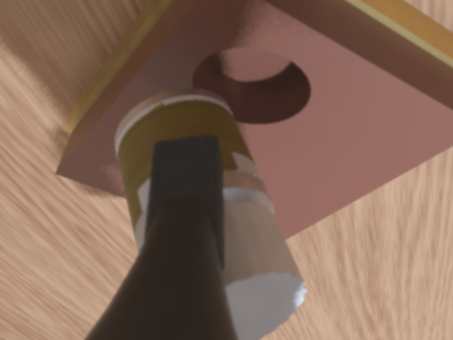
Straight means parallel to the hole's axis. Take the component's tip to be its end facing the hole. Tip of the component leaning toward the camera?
No
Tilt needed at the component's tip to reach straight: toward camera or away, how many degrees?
Toward, 12°
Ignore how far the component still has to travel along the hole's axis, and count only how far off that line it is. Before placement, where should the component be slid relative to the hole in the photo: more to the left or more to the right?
It should be slid more to the right.
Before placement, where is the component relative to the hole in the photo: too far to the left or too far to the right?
It's too far to the left.
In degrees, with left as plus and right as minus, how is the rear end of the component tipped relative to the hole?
-24°
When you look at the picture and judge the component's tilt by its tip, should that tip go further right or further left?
The tip should go further right.
